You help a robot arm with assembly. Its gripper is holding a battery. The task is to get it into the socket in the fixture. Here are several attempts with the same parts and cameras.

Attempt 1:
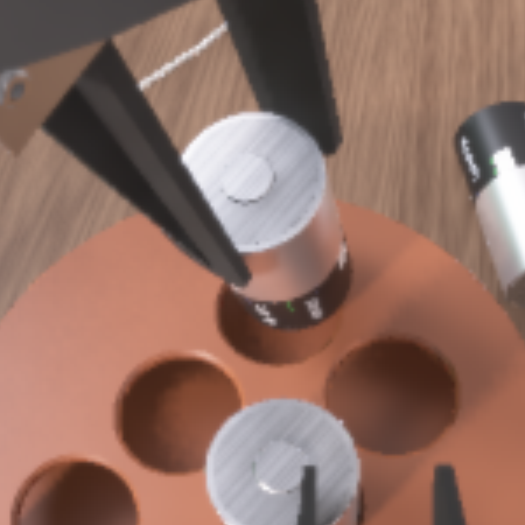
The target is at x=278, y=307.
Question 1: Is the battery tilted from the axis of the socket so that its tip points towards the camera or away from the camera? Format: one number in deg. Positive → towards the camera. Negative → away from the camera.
-10

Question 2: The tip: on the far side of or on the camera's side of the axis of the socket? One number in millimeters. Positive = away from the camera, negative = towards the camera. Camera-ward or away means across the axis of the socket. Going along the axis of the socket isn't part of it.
6.6

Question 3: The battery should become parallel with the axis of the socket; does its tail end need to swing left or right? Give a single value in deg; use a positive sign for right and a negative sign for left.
7

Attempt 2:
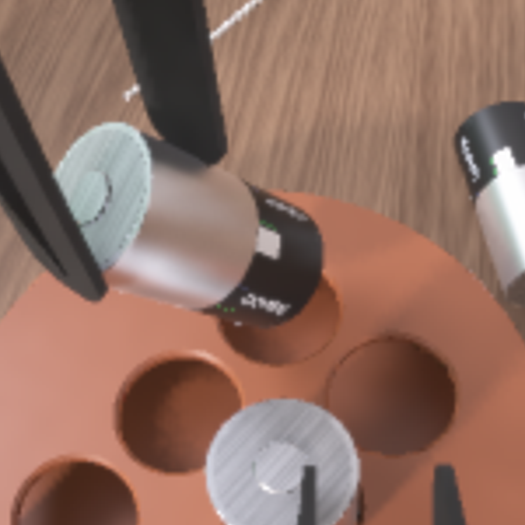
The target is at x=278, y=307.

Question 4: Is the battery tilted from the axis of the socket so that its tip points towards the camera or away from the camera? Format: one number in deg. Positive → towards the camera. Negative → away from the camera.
-9

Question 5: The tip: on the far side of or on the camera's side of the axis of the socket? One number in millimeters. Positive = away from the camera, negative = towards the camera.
0.0

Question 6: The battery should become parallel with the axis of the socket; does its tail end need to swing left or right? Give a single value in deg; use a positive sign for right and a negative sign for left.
33

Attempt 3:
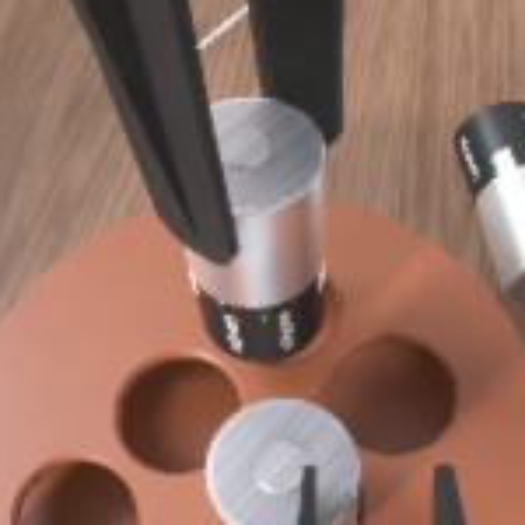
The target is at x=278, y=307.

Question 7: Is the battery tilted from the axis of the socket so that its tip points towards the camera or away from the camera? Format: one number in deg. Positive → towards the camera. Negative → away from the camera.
3

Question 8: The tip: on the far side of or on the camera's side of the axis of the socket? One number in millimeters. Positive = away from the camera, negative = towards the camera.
-5.8

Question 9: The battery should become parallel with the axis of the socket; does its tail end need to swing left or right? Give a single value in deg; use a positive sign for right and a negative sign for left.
-2

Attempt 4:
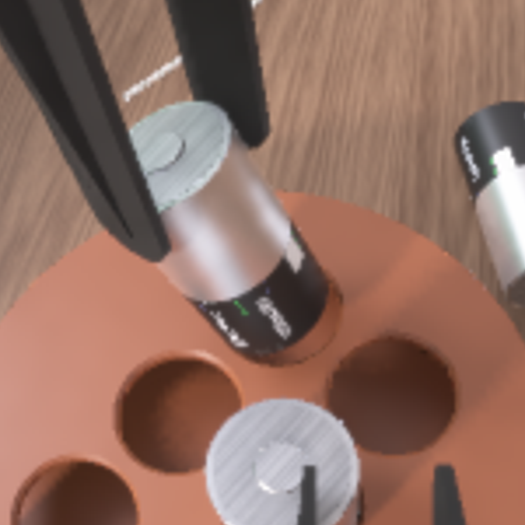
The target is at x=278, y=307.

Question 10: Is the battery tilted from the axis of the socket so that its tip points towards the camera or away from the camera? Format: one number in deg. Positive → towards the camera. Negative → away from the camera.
9

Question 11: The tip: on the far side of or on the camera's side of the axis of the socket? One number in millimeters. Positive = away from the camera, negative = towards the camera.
-2.6

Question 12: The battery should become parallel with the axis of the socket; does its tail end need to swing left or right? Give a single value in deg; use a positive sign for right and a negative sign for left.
17

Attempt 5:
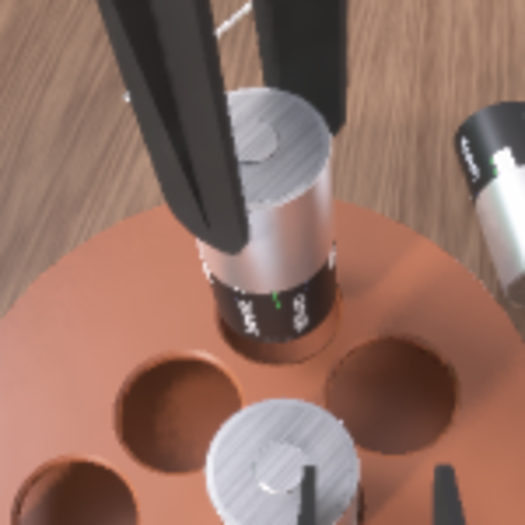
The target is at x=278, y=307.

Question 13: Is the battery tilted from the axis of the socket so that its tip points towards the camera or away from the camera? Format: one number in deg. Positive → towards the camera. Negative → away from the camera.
0

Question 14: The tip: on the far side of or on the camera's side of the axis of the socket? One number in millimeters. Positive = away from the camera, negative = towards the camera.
0.0

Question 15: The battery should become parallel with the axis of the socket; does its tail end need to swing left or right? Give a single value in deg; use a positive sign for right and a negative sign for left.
0

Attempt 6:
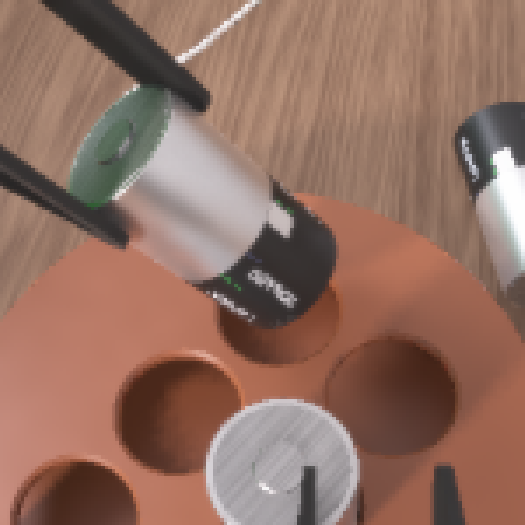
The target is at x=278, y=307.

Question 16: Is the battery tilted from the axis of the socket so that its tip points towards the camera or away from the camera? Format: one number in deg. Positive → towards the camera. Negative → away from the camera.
9

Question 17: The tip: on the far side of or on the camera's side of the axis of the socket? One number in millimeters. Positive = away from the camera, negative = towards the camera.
0.2

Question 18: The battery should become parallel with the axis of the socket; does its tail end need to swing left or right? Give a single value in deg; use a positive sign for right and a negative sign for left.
32

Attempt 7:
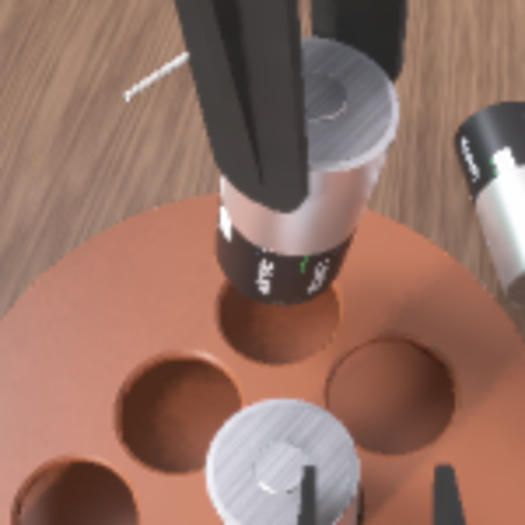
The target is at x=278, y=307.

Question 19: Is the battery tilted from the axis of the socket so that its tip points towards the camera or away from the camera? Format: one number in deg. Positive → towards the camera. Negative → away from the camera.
-6

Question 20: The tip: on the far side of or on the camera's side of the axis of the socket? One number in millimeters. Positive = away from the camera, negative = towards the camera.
2.9

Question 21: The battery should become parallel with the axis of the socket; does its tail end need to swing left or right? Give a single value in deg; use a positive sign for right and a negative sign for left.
-10

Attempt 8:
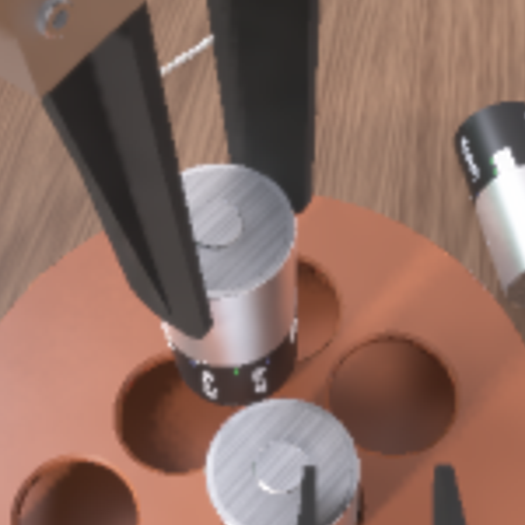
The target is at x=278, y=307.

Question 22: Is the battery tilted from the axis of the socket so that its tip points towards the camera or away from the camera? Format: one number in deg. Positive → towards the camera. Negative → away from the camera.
-1

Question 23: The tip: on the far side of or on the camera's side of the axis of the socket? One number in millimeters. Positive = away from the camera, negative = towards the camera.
-11.6

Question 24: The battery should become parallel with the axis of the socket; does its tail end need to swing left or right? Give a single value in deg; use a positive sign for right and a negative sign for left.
-3
